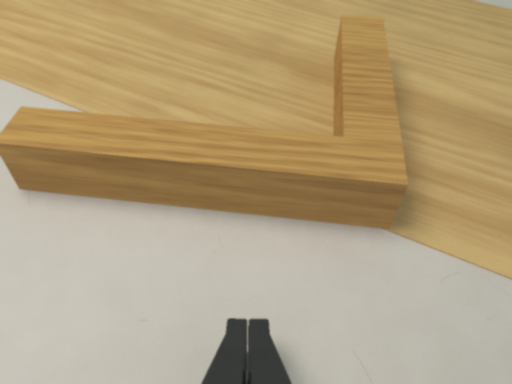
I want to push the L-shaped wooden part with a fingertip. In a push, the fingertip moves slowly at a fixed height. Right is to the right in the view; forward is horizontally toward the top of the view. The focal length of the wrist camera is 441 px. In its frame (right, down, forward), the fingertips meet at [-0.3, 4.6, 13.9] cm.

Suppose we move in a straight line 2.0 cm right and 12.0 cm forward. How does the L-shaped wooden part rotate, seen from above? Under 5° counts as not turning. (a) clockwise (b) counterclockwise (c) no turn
b

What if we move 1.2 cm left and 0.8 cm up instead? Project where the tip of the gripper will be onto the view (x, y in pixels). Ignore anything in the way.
[209, 326]

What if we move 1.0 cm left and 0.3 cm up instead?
[216, 332]
